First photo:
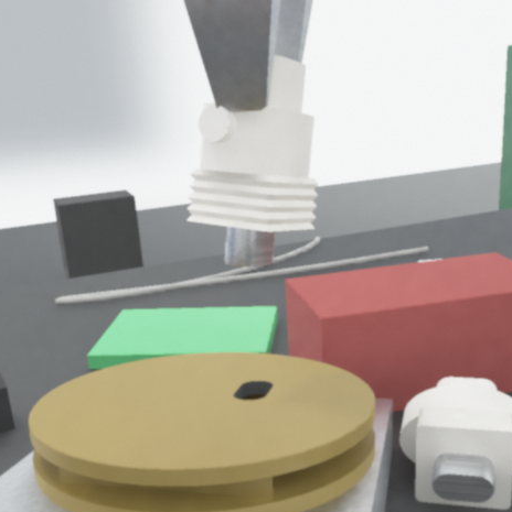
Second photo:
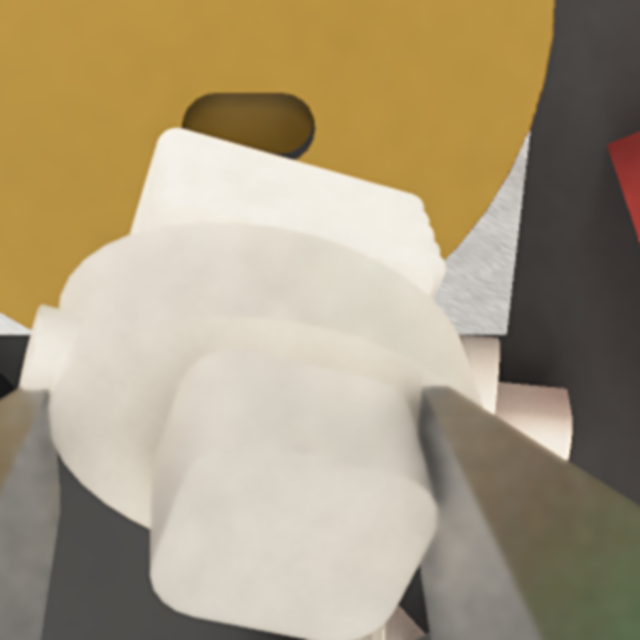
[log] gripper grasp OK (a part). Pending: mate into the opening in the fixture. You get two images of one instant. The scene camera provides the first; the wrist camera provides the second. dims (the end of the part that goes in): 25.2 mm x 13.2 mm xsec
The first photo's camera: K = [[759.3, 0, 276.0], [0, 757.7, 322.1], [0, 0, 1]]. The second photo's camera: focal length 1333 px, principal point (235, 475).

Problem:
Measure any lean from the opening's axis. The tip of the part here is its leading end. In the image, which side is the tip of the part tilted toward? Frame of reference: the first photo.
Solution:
Left
